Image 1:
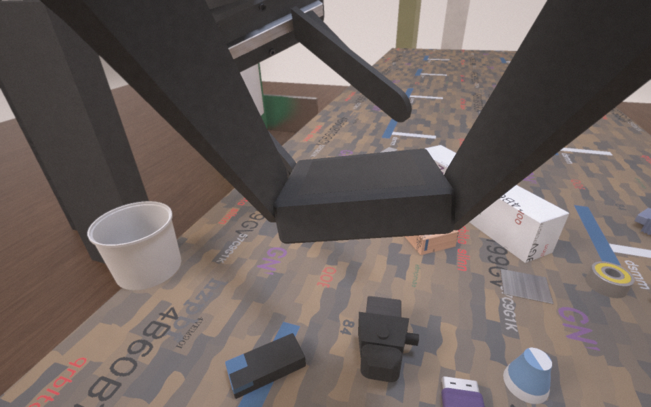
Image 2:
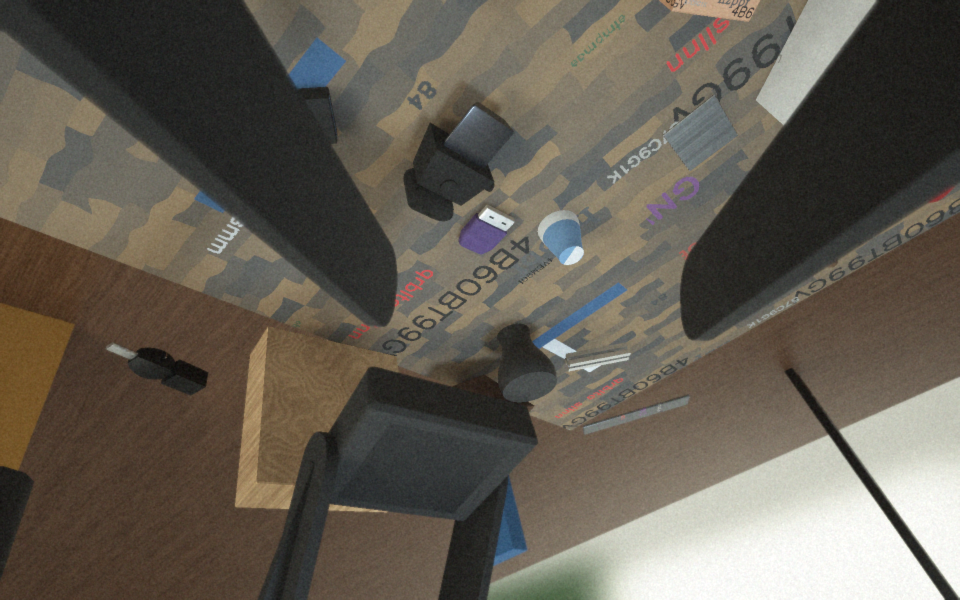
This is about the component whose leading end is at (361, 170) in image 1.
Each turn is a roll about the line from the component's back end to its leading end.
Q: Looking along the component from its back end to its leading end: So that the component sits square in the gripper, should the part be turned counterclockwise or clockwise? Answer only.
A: clockwise
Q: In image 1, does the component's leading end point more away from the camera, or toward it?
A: away
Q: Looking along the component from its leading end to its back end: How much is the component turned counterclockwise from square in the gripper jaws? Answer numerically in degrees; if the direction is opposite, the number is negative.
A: -7
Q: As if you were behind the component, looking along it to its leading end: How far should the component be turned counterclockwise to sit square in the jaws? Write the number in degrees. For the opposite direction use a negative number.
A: -7
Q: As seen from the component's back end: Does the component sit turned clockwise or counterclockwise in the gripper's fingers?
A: counterclockwise
